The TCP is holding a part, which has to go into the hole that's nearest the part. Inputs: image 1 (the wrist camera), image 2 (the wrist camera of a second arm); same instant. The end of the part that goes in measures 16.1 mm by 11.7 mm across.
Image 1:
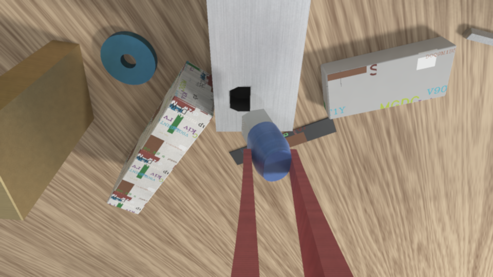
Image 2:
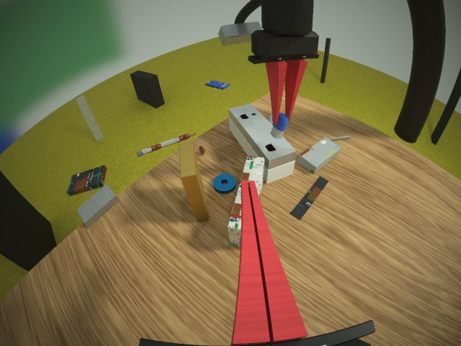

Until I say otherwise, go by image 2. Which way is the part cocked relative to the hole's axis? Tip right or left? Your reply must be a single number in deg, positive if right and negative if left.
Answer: -14
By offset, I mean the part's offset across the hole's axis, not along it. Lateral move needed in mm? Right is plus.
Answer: -6.0 mm
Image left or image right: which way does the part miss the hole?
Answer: Image right
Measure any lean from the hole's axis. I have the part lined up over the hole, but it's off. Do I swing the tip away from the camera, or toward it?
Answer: Away from the camera.
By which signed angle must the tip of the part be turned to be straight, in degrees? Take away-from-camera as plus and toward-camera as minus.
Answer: +10°
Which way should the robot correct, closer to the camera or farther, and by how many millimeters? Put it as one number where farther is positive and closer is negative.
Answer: -2.4 mm
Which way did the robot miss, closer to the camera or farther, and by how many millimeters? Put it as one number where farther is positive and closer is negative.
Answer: +2.4 mm
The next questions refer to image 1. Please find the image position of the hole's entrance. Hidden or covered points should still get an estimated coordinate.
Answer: [239, 99]
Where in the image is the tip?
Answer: [252, 123]
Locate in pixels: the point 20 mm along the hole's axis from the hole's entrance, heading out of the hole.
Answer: [240, 119]
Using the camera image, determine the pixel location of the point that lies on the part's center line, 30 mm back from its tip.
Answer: [273, 160]
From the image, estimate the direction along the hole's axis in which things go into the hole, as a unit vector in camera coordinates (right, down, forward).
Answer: [-0.02, -0.63, 0.78]
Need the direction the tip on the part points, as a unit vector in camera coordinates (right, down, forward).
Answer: [-0.31, -0.60, 0.74]
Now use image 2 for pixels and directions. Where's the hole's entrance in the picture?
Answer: [270, 147]
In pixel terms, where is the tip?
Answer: [275, 135]
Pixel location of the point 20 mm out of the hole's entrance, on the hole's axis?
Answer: [271, 137]
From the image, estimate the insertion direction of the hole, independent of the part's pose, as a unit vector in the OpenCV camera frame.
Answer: [0.07, 0.67, 0.74]
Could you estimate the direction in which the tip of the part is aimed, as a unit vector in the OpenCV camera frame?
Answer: [-0.20, 0.74, 0.64]
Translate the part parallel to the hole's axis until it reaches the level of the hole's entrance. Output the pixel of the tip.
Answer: [274, 147]
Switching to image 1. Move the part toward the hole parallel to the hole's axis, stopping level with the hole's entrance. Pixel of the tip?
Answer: [250, 101]
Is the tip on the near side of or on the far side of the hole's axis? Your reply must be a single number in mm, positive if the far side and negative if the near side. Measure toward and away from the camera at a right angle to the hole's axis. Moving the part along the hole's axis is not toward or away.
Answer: 1.5
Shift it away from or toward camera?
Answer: Toward
